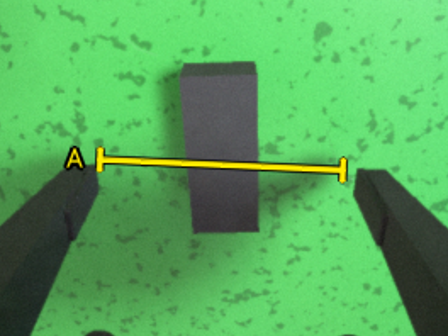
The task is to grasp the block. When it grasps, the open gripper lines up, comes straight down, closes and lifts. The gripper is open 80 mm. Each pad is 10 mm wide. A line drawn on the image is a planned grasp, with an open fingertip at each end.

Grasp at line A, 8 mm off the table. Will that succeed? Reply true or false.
true
